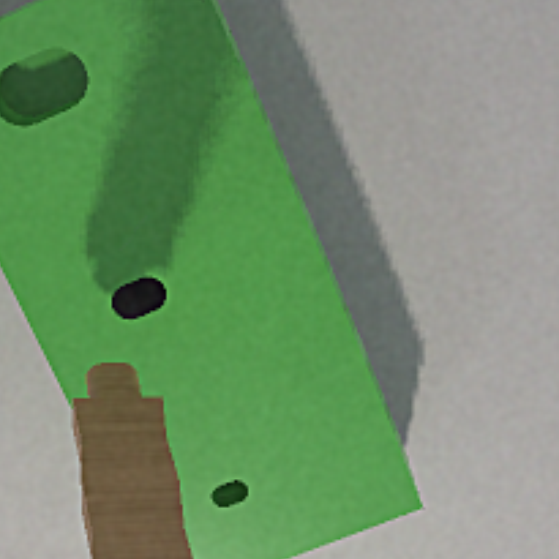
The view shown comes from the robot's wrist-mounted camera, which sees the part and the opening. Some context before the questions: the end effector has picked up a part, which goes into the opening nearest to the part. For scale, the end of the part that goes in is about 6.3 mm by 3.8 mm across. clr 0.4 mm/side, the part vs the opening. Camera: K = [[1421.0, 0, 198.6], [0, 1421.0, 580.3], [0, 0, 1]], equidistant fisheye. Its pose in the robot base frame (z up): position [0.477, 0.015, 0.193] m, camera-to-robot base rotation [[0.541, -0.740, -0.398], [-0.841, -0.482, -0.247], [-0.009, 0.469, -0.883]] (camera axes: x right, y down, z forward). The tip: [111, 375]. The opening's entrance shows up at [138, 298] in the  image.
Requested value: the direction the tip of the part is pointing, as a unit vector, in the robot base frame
[0.14, 0.26, -0.96]
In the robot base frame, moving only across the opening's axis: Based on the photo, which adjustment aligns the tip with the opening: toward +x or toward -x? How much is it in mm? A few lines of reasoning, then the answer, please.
Move to the right ≈ 1.6 mm, along [0.37, -0.93, 0.00]
Move away from the viewer ≈ -6.9 mm, along [-0.93, -0.37, 0.00]
x: 1.6 × 0.37 + -6.9 × -0.93 = 7.0 mm
So: +x, 7.0 mm
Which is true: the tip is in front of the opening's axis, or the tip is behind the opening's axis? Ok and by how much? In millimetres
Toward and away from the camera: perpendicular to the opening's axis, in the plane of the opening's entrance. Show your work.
Tip at [111, 375], opening at [138, 298]
Gap along the axis ≈ 11.0 mm
Pushed straight in, it lands at [117, 346]
Its miss has a component of 51.2 px away from the viewer
Scale that way ≈ 7.46 px/mm
Offset = 51.2 / 7.46 = 6.9 mm
So: Behind, 6.9 mm
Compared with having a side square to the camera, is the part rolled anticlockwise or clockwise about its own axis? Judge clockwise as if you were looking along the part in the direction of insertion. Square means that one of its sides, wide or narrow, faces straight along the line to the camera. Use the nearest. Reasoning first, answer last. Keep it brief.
Across its tip, its midline runs from [85, 376] to [137, 374]
Square to the camera, that would run from [86, 379] to [137, 371]
So it's rolled about 9° clockwise
So: Clockwise
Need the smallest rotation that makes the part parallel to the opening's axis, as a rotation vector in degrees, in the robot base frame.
[-15, 8, 0]
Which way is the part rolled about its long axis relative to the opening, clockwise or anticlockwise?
Clockwise
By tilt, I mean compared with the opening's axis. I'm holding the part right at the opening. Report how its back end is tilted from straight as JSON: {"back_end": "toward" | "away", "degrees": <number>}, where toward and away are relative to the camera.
{"back_end": "away", "degrees": 13}
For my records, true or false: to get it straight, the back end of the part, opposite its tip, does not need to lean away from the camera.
True
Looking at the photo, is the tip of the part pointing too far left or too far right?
It's pointing too far left.
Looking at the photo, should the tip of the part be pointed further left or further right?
It should be pointed further right.
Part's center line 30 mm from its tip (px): [136, 536]
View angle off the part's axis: 35°
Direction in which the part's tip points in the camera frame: [-0.13, -0.67, 0.73]
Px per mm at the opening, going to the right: 7.9
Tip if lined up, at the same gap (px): [134, 324]
